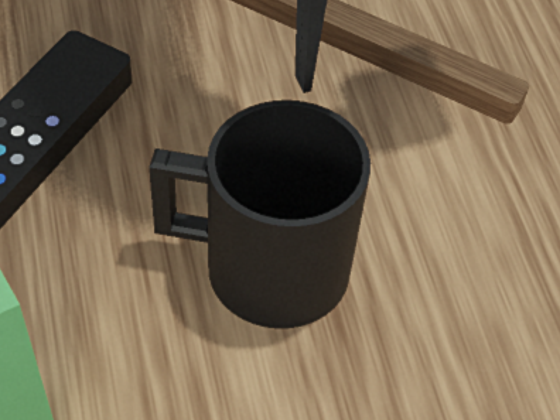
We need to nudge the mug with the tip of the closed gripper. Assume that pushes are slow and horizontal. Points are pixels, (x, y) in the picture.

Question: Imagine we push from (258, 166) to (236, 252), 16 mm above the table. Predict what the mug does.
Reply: It slides, and turns counterclockwise by about 25° (seen from above).
